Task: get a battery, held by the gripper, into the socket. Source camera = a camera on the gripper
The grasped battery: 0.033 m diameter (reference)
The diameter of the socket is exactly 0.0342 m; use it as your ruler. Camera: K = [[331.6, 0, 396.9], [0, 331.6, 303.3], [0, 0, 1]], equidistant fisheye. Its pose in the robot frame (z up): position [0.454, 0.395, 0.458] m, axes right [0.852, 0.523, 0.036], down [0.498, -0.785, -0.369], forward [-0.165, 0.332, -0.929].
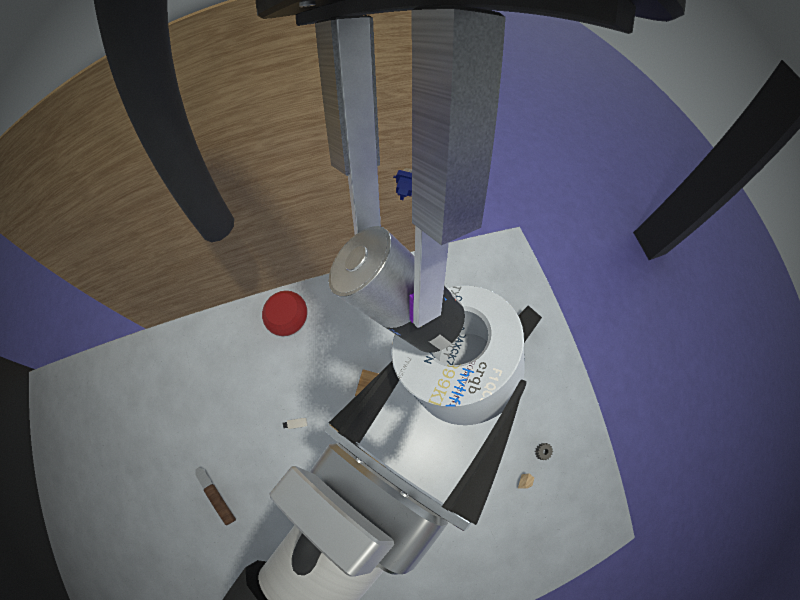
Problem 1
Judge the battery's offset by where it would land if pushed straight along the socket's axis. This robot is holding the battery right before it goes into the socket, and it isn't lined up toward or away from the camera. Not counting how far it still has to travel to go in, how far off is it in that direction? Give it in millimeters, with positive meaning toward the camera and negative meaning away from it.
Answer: -2.9 mm
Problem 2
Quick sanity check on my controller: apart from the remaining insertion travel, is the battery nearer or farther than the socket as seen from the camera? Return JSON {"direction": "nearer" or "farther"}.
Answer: {"direction": "farther"}
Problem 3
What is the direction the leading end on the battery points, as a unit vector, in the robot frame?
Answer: [0.62, 0.18, -0.77]
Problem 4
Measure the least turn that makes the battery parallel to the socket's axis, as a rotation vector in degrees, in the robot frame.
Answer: [-9, 13, -4]
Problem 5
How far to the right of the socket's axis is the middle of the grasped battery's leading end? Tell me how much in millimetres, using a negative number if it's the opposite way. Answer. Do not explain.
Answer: -7.3
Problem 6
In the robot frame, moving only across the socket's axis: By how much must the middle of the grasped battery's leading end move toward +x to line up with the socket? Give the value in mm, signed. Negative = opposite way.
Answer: 6.2
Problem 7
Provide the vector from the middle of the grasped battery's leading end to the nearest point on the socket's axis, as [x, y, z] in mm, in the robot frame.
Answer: [6.2, 3.7, 3.0]
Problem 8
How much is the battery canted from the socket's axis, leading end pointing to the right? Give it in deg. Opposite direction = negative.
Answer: 16
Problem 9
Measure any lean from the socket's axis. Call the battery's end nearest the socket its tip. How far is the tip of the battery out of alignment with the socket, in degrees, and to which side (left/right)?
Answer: 16 degrees, right
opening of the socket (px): [457, 335]
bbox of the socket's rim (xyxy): [427, 308, 487, 363]
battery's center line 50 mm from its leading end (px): [374, 273]
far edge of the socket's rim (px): [446, 311]
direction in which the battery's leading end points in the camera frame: [0.59, 0.45, 0.67]
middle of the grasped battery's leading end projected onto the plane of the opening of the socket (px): [443, 336]
